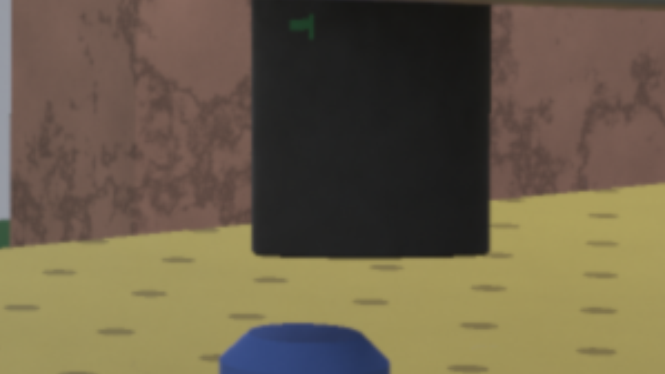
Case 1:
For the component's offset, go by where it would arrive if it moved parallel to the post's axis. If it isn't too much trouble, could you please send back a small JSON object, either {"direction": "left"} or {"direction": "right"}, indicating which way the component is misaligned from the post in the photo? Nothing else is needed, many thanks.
{"direction": "right"}

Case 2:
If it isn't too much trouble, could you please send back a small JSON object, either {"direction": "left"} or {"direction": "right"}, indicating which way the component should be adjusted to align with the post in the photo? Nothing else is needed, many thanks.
{"direction": "left"}

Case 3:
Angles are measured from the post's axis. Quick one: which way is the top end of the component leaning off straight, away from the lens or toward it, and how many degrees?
Away from the lens, 7°

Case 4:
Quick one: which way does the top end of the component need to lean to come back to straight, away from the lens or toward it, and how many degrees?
Toward the lens, 7°
